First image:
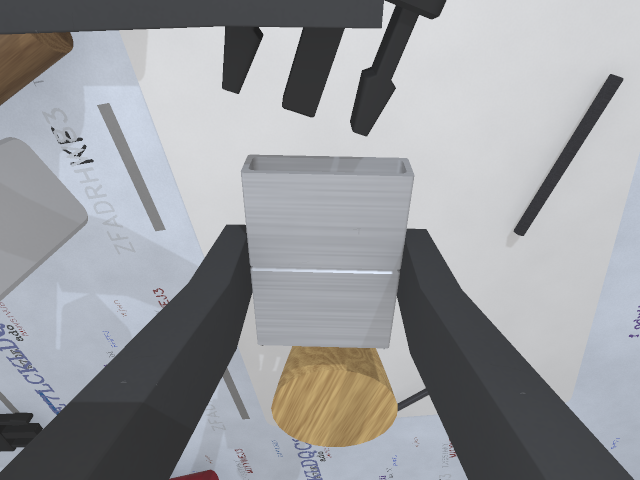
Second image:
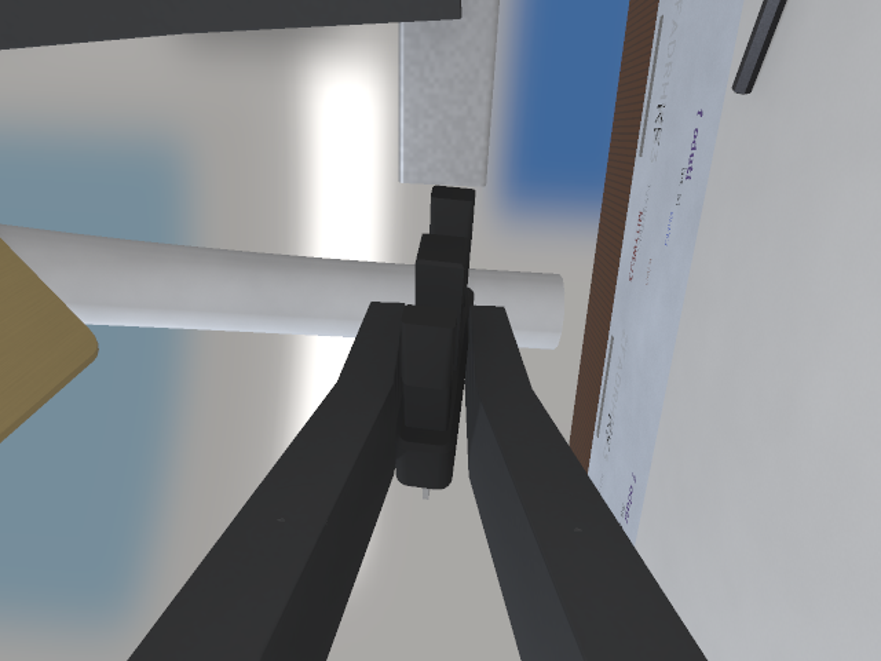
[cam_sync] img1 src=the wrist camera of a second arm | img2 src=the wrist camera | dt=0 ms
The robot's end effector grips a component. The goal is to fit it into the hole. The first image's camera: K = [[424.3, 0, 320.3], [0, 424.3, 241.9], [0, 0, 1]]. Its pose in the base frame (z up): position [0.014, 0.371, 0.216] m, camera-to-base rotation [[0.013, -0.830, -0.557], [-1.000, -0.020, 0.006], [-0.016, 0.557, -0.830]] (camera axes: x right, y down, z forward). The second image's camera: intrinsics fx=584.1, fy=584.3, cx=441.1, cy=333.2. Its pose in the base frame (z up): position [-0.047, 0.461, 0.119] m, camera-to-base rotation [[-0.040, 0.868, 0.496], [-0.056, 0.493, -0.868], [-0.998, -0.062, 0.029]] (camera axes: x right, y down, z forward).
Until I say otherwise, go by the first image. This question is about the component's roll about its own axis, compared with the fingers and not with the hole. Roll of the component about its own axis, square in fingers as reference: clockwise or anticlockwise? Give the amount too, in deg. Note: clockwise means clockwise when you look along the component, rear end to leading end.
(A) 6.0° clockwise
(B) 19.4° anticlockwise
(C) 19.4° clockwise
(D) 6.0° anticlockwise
D
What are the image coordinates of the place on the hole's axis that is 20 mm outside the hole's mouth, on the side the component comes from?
(329,76)
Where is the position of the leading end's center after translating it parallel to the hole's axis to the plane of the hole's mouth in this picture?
(298,164)
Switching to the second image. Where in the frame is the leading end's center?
(442,248)
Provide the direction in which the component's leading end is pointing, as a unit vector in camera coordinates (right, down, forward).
[0.03, -0.67, -0.75]
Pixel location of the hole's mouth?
(448,149)
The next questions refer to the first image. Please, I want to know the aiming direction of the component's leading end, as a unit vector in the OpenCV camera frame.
[-0.33, 0.77, 0.54]
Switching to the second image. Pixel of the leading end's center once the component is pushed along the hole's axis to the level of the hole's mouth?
(446,160)
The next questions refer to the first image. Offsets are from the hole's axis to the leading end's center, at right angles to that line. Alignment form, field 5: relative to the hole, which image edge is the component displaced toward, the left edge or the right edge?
Left edge
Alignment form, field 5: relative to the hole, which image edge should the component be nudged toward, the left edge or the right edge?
Right edge
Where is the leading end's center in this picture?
(297,108)
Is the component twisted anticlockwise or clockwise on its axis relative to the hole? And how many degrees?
anticlockwise, 3.8°
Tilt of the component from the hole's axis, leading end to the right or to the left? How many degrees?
left, 18.5°
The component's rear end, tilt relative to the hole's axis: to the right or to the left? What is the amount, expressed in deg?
right, 18.5°
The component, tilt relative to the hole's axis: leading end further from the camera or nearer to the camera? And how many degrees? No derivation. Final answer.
further, 1.5°
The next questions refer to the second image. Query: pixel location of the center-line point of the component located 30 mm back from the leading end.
(437,369)
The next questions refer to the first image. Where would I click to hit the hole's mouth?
(327,164)
